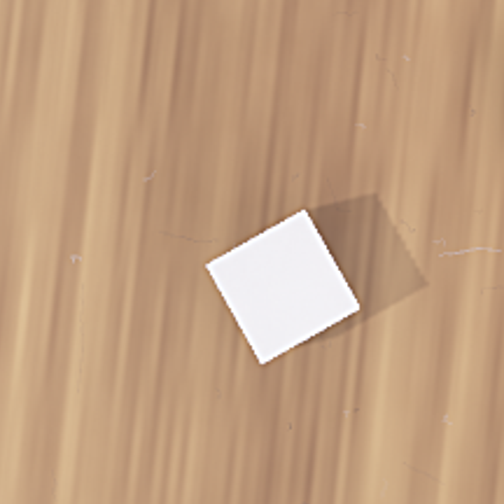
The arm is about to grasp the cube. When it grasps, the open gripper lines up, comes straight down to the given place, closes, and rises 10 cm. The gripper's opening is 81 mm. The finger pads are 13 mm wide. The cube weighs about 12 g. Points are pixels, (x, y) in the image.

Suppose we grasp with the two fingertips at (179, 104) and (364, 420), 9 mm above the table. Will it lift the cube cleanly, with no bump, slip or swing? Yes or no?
Yes
